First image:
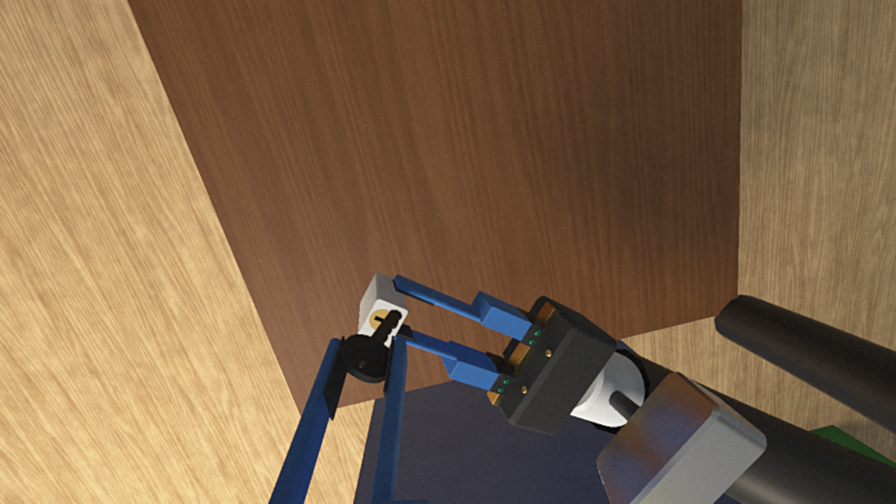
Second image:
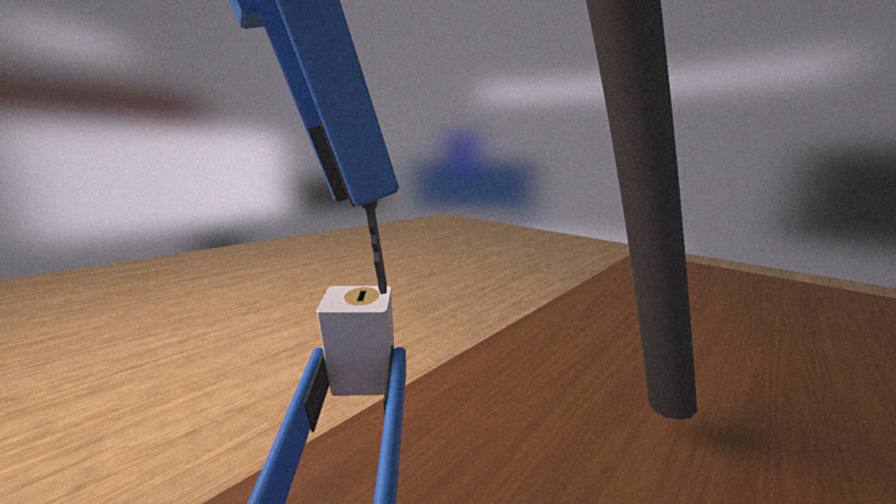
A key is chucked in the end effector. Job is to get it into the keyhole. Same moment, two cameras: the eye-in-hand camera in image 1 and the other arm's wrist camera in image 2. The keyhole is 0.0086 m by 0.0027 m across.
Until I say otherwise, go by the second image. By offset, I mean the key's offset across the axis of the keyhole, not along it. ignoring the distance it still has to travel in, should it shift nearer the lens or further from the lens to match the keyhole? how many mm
further from the lens, 6.8 mm

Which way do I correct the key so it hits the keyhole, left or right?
left

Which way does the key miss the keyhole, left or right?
right

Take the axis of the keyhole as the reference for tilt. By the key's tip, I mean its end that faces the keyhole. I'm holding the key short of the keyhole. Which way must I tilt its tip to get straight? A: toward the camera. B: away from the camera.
B

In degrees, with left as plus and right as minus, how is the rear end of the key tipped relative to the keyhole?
+5°
